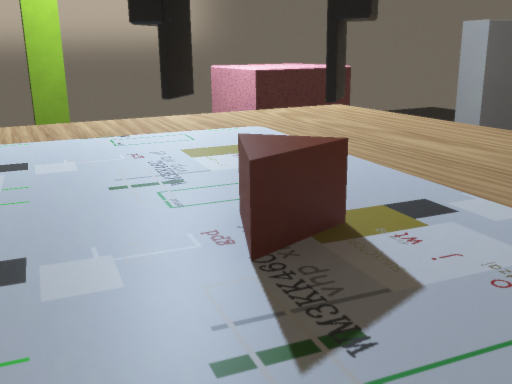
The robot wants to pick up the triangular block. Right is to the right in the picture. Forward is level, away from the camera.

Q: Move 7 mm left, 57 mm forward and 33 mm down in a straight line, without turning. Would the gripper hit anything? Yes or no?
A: Yes
